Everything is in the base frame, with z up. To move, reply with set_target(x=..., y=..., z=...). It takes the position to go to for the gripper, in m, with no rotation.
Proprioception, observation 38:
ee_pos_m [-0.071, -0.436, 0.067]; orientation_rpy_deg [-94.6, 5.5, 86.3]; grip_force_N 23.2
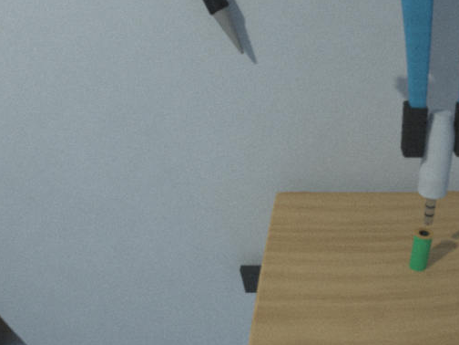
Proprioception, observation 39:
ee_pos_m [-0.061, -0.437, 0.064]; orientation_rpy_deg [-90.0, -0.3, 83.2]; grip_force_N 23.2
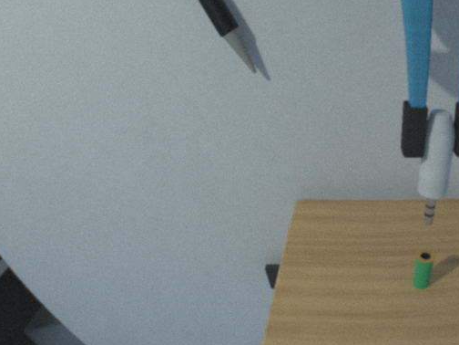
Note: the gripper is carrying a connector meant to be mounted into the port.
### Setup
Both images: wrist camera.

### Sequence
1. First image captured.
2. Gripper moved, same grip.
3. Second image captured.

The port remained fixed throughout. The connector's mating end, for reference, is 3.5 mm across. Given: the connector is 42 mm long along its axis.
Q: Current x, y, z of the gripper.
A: [-0.061, -0.437, 0.064]
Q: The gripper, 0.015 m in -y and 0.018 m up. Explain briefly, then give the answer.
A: Now at [-0.061, -0.437, 0.064]
Move by [0.000, -0.015, 0.018]
x: -0.061 + 0.000 = -0.061
y: -0.437 - 0.015 = -0.452
z: 0.064 + 0.018 = 0.082
Answer: set_target(x=-0.061, y=-0.452, z=0.082)
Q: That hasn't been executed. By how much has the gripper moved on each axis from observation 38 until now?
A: [0.010, -0.001, -0.003]
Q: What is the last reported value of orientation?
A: [-90.0, -0.3, 83.2]
